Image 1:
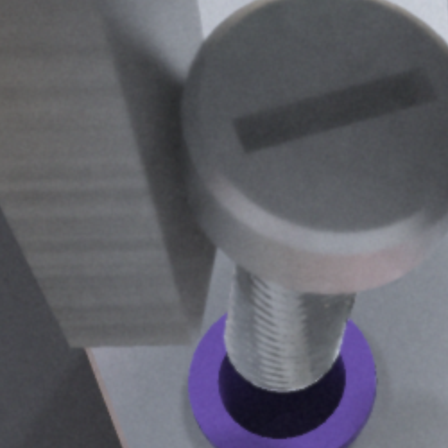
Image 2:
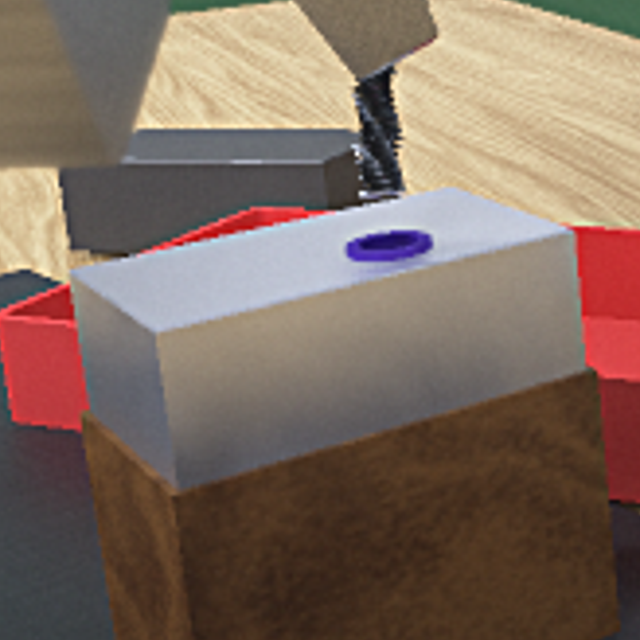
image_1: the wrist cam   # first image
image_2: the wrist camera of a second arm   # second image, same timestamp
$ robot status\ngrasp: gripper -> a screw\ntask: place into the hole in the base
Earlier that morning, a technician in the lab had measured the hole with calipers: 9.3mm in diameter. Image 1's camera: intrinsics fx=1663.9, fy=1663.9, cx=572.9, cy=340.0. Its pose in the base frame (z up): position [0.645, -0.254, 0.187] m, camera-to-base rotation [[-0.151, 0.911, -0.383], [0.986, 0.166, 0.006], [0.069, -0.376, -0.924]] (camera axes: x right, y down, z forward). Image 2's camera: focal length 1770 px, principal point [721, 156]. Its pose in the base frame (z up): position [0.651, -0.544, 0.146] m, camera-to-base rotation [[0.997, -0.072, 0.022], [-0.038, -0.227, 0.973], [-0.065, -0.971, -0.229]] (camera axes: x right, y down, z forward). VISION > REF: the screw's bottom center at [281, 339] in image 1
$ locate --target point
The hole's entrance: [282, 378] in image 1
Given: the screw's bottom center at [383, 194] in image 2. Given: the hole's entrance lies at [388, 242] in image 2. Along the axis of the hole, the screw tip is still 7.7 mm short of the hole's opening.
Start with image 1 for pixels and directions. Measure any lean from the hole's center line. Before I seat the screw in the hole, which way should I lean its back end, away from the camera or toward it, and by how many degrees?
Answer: Away from the camera, by 4 degrees.
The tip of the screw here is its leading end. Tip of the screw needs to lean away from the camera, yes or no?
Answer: No
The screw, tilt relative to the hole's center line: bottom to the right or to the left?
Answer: left
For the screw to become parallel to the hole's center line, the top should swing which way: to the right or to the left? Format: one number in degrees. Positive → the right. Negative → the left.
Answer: -9
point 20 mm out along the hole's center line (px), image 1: [252, 264]
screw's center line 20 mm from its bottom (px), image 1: [309, 221]
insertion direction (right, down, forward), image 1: [-0.07, 0.38, 0.92]
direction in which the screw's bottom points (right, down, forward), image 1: [-0.24, 0.34, 0.91]
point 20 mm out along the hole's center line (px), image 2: [374, 118]
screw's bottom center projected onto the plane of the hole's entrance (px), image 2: [388, 241]
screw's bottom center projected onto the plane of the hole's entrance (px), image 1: [291, 379]
